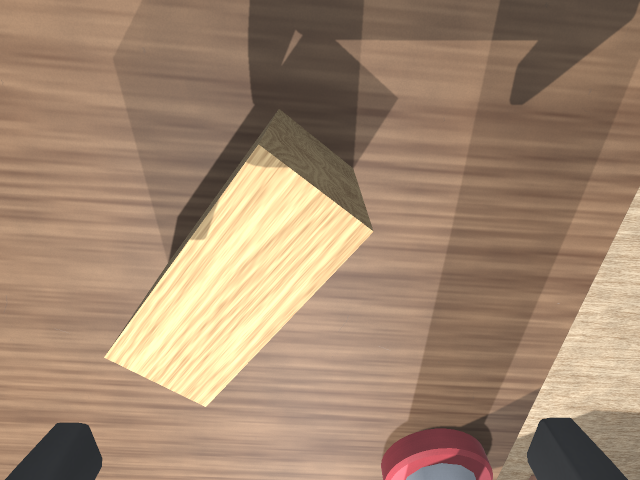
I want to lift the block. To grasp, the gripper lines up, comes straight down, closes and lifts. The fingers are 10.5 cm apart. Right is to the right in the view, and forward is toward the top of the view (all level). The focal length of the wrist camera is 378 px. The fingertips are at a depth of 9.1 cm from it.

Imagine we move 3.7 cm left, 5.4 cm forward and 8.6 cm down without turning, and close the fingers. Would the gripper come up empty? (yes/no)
yes

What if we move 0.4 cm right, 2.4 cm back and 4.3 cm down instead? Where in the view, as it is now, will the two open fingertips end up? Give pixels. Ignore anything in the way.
(185, 374) and (468, 372)

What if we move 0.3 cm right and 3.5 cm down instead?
(162, 340) and (487, 338)
